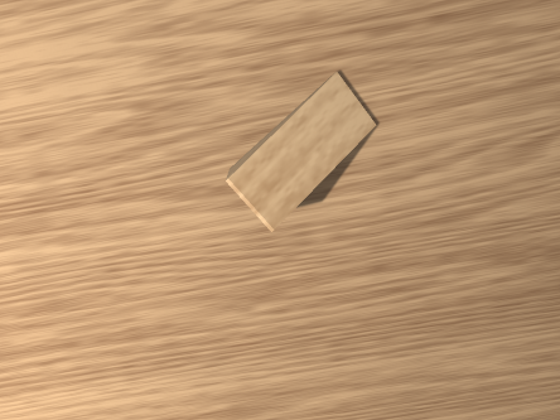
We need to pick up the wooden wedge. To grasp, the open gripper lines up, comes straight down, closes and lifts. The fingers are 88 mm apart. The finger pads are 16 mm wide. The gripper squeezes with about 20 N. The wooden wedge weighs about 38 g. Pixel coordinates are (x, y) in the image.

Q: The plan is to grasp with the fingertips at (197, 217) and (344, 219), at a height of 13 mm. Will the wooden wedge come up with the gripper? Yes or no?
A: No
